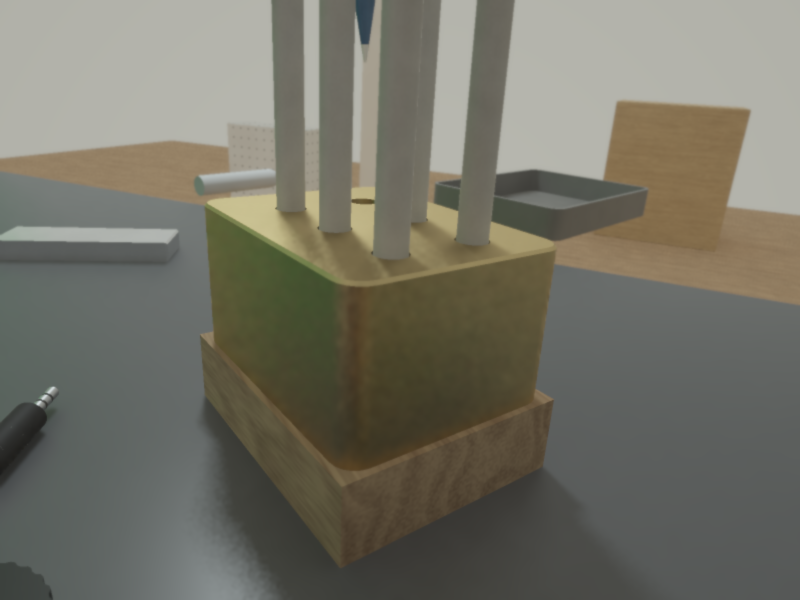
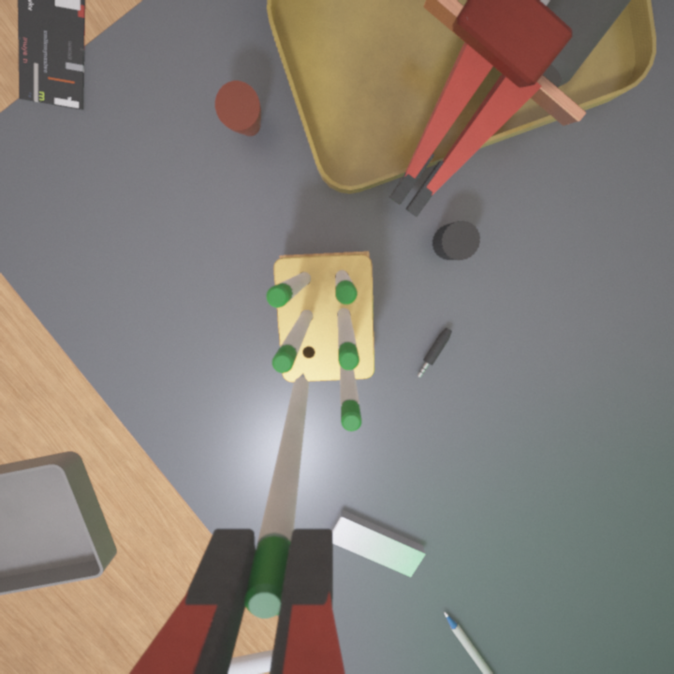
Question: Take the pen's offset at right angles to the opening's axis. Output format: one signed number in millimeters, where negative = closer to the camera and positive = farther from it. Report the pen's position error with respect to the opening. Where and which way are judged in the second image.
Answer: 2.0
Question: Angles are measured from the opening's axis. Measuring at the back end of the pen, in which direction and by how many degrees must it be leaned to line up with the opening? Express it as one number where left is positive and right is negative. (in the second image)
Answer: +2°
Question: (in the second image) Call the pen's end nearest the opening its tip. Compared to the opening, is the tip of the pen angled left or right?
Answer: Left.
